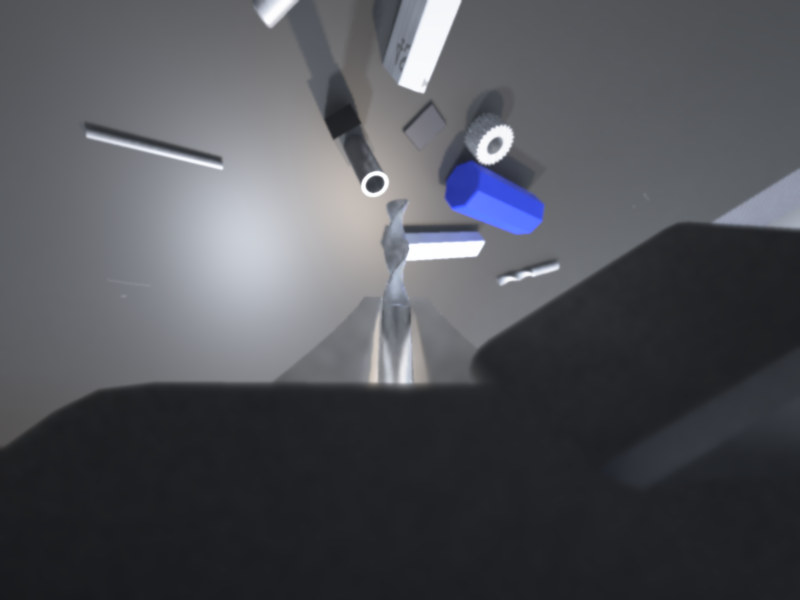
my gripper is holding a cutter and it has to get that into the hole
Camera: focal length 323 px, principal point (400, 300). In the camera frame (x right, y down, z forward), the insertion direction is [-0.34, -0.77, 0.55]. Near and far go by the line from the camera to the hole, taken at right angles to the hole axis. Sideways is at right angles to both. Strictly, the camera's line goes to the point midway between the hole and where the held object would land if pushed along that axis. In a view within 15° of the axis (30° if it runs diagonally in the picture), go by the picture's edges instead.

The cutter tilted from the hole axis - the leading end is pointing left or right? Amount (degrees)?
Right, 22°
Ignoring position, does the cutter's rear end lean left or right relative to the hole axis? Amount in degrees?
Left, 22°
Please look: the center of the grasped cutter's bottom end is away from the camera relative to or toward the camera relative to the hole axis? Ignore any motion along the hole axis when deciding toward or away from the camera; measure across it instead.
Toward
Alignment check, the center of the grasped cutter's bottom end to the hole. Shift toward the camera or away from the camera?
Away
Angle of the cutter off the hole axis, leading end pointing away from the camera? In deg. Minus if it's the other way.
-1
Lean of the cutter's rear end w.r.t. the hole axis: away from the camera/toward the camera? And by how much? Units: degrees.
Away, 1°
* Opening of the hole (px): (375, 184)
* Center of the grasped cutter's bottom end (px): (397, 203)
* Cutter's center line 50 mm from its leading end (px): (396, 309)
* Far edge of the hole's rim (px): (379, 192)
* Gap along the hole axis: 33.4 mm
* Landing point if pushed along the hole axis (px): (374, 161)
